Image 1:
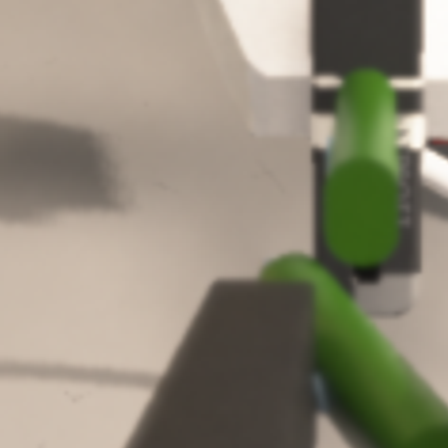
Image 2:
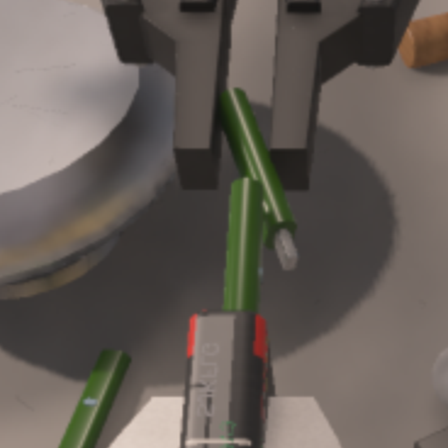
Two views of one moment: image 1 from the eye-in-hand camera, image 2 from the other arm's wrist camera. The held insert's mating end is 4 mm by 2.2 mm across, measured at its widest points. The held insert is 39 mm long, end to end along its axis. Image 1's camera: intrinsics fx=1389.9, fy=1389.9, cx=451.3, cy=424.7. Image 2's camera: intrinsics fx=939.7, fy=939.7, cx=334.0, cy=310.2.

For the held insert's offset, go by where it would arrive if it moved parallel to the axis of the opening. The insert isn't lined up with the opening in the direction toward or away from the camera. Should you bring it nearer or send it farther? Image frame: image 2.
Farther
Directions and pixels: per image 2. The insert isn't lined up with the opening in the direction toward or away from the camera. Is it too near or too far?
Too near
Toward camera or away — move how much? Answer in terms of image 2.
7 mm away from the camera.
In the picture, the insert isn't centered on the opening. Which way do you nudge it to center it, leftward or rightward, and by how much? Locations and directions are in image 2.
Leftward, 7 mm
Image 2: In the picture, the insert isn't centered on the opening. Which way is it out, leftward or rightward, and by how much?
Rightward, 7 mm
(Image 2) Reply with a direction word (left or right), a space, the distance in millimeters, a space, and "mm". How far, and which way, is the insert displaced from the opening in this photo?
right 7 mm
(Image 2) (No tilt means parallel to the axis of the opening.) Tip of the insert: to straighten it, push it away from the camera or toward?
Away
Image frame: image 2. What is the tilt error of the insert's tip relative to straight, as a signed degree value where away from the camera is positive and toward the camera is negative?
-2°
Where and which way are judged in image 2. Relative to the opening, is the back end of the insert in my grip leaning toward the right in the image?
No
